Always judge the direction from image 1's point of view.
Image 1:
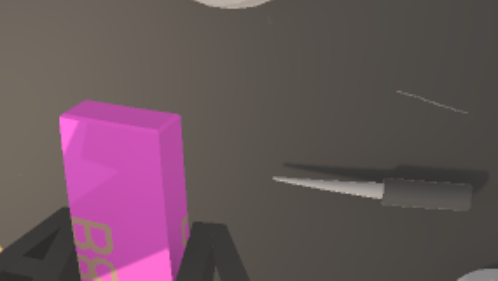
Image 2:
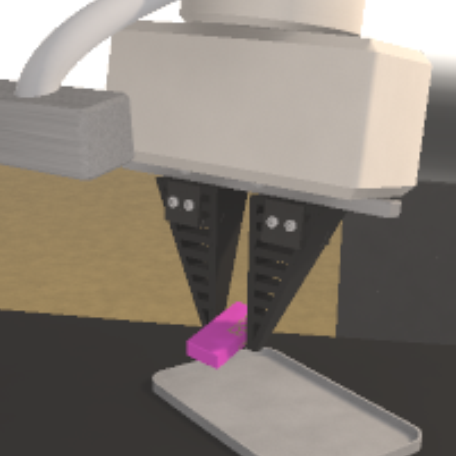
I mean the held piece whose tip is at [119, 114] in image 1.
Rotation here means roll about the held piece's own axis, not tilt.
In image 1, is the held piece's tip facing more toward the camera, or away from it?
toward

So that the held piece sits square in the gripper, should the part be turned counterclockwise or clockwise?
counterclockwise
